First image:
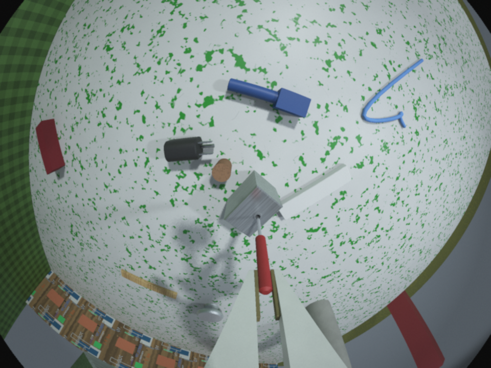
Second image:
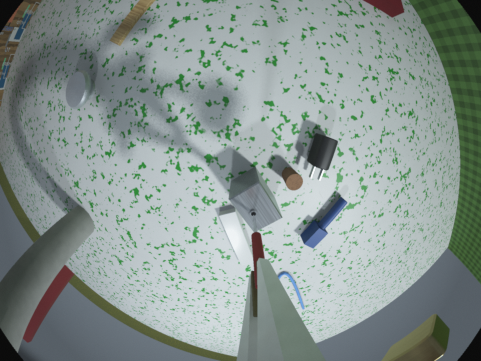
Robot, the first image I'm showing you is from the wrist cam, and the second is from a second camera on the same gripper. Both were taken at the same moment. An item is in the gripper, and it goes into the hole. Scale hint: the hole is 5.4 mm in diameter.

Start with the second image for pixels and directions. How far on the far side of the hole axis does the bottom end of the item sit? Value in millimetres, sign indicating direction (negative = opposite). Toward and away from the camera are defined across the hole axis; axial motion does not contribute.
0.0
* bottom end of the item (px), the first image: [258, 217]
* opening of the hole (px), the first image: [257, 216]
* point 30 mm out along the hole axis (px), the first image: [259, 234]
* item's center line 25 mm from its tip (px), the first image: [259, 232]
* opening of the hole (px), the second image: [253, 214]
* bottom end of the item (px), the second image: [253, 214]
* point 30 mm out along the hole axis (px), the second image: [255, 231]
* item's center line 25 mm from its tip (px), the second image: [255, 229]
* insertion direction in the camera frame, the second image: [0.00, -0.37, 0.93]
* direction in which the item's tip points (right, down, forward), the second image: [0.00, -0.36, 0.93]
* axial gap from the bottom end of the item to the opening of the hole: 1.6 mm
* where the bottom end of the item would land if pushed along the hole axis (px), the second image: [253, 214]
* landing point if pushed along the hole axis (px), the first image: [257, 216]
